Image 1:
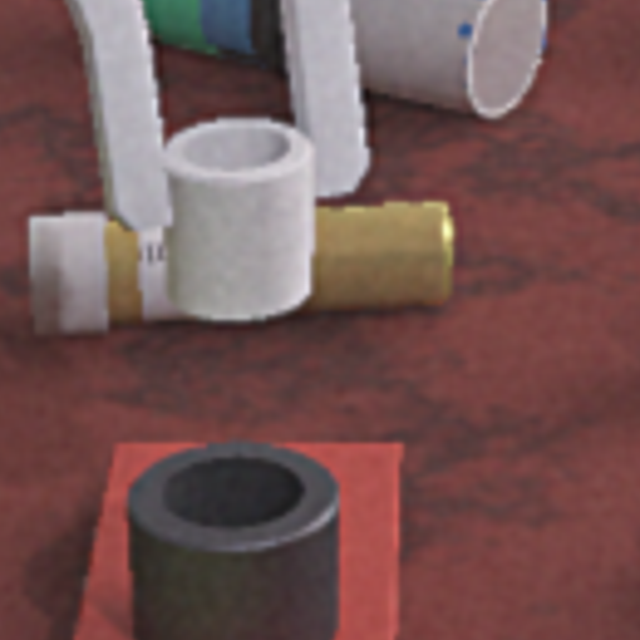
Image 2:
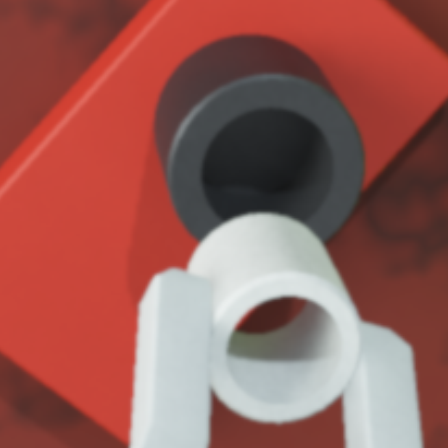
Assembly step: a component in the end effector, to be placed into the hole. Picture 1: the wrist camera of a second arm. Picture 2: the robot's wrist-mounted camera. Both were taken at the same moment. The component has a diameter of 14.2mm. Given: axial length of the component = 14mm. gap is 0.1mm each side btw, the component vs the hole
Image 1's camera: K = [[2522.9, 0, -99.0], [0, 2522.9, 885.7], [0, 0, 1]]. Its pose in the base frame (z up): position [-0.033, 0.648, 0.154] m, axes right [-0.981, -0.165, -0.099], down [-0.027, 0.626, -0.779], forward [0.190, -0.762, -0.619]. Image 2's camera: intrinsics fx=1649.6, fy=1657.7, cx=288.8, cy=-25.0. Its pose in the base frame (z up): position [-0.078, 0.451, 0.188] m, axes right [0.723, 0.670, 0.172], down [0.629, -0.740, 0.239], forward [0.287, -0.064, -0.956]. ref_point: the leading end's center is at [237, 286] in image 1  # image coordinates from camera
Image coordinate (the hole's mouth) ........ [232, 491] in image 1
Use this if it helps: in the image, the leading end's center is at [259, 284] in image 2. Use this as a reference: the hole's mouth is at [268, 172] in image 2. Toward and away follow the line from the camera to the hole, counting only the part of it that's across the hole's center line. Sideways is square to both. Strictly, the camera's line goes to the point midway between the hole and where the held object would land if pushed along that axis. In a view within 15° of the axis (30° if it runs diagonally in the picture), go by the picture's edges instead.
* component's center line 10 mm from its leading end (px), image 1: [236, 189]
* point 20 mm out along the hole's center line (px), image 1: [228, 309]
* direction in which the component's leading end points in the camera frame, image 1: [0.09, 0.77, 0.63]
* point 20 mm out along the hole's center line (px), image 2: [301, 246]
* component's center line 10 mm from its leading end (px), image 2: [276, 329]
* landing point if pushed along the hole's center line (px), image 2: [230, 206]
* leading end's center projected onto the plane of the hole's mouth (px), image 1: [240, 464]
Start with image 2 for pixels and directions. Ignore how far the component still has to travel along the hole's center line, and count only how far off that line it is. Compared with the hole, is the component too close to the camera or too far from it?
Too far
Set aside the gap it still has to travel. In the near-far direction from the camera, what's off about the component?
It's too far from the camera.
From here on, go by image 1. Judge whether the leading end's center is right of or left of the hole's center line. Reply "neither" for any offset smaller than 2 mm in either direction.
neither
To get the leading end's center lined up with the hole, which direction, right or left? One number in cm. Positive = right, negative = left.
-0.09
